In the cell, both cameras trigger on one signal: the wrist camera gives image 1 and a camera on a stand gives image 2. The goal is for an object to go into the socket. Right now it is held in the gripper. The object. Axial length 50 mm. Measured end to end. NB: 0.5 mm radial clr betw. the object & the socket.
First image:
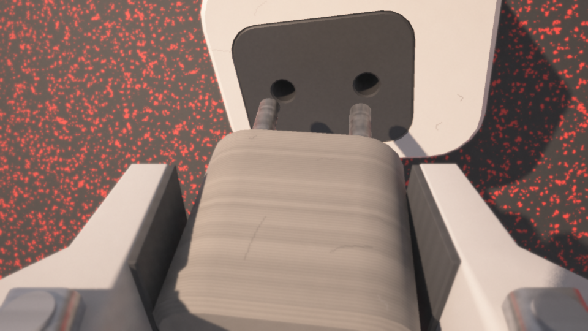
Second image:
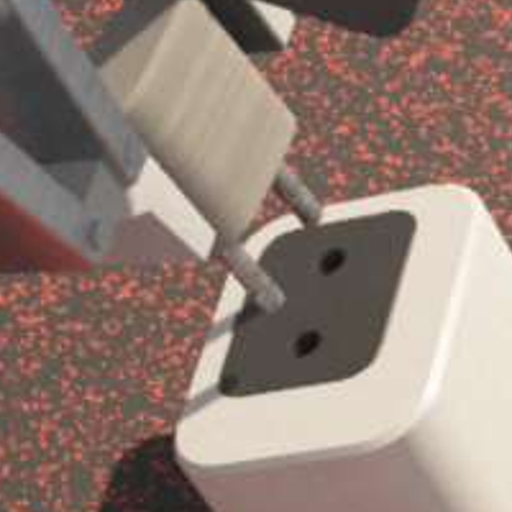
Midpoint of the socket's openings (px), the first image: [324, 88]
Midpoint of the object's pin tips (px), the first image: [314, 107]
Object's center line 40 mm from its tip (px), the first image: [291, 278]
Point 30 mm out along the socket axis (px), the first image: [308, 170]
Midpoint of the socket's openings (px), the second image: [316, 302]
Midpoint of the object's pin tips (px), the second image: [295, 262]
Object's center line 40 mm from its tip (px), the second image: [156, 96]
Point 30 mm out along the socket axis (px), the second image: [235, 176]
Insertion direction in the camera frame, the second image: [0.46, 0.67, 0.58]
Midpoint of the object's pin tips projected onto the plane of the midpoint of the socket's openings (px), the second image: [318, 297]
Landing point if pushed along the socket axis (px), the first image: [318, 89]
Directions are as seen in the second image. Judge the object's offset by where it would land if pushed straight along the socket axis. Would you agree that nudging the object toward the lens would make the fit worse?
No
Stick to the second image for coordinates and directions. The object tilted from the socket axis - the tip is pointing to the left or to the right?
Right
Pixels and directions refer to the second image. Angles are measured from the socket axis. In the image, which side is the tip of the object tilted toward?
Right
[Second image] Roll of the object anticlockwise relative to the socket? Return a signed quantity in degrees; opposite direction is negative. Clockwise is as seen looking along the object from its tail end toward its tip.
-9
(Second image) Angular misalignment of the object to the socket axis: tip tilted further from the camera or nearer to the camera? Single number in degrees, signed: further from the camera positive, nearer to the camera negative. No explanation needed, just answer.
-4
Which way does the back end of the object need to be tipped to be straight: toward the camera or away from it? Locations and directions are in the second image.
The back end needs to be tipped toward the camera.
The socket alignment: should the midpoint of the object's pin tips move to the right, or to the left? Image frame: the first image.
Right
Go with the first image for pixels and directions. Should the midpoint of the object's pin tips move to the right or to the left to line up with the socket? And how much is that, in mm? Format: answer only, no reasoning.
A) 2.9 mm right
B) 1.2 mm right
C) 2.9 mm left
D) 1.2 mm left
B
